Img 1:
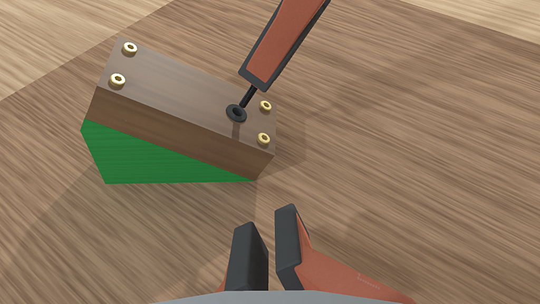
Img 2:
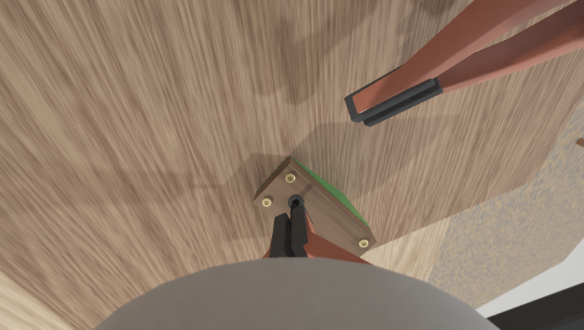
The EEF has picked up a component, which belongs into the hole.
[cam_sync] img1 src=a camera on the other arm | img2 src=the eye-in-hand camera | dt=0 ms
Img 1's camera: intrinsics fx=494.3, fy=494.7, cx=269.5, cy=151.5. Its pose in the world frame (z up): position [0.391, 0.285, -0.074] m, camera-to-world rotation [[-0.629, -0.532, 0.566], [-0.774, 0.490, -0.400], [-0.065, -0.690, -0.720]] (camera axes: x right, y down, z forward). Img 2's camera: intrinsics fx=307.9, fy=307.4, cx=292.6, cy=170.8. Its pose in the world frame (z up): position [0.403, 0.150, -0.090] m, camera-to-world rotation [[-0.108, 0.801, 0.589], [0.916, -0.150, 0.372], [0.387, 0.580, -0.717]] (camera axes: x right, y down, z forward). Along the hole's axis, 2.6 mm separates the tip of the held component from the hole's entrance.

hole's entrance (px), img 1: (237, 111)
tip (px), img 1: (242, 105)
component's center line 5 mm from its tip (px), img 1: (247, 96)
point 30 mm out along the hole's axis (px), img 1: (274, 55)
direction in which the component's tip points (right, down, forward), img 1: [-0.48, 0.61, 0.64]
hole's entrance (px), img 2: (295, 203)
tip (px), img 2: (293, 206)
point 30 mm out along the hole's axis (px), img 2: (296, 228)
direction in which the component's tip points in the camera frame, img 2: [0.01, -0.28, 0.96]
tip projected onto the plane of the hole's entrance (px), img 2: (293, 204)
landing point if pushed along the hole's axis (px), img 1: (239, 110)
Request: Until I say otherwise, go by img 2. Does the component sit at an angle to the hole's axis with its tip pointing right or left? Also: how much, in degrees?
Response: Unclear from this view: probably between 12° left and 27° right. A closer look or another angle would help.
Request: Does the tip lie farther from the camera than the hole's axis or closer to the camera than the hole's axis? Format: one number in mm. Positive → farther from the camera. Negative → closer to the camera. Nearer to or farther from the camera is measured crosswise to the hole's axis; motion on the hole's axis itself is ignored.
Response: 0.6
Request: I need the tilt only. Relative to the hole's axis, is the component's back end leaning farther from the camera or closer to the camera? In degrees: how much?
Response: Can't tell exactly from this view: probably between 8° closer and 25° farther. I'd look again from closer, or from another side.
